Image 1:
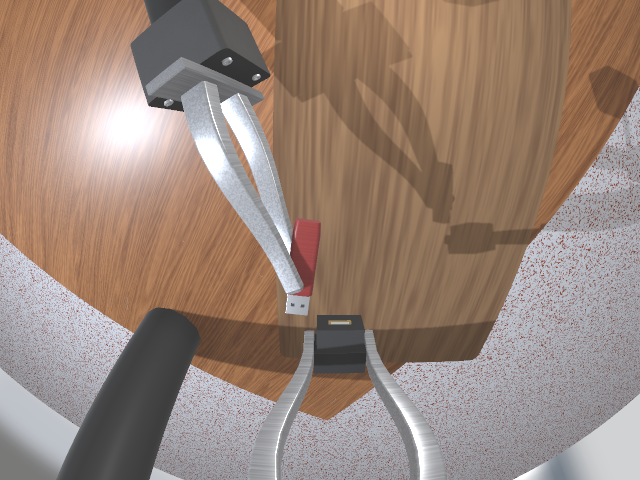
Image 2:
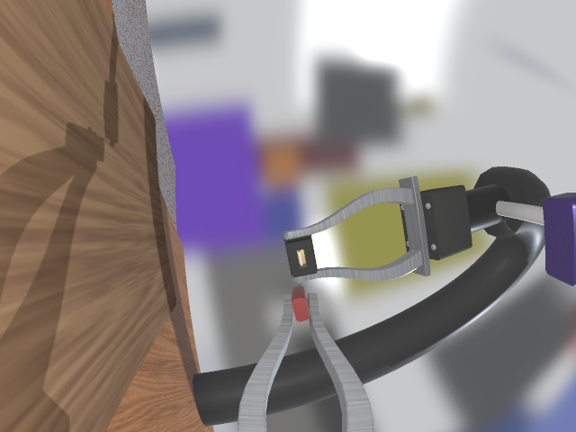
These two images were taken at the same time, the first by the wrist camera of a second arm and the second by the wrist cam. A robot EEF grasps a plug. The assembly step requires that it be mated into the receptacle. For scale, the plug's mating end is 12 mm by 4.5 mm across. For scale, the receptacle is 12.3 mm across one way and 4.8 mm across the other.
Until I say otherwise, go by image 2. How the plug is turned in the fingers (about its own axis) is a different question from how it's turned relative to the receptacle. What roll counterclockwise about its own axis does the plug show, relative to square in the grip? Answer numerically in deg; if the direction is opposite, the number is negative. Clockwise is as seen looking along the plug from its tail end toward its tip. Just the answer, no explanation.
15
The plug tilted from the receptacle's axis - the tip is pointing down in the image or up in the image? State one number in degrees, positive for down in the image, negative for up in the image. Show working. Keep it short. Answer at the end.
Tip at [299, 293]
50 mm back along its center line: [300, 309]
If it were straight, that would be at [302, 321]
The difference has a component of 11.7 px up in the image
At about 1.75 px/mm, that's 11.7 / 1.75 = 6.7 mm
Its tail end leans asin(6.7 / 50) = 8° that way, so its tip points down in the image
Final answer: 8
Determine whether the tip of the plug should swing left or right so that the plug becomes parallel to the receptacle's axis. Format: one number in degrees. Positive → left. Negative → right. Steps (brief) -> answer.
Tip at [299, 293]
50 mm back along its center line: [300, 309]
If it were straight, that would be at [302, 321]
The difference has a component of 2.3 px left
At about 1.92 px/mm, that's 2.3 / 1.92 = 1.2 mm
Its tail end leans asin(1.2 / 50) = 1° that way, so its tip points right
Final answer: 1
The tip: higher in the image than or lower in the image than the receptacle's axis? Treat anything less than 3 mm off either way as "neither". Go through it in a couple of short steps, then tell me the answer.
Tip at [299, 293], receptacle at [301, 258]
Gap along the axis ≈ 2.8 mm
Pushed straight in, it lands at [299, 291]
Its miss has a component of 33.3 px down in the image
Scale that way ≈ 1.39 px/mm
Offset = 33.3 / 1.39 = 24.0 mm
Final answer: lower
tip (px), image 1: [296, 312]
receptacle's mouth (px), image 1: [339, 322]
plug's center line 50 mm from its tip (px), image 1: [307, 222]
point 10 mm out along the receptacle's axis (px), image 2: [302, 261]
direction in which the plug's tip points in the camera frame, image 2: [0.03, 0.10, 0.99]
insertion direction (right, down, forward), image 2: [0.01, -0.03, 1.00]
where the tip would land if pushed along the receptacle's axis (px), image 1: [296, 317]
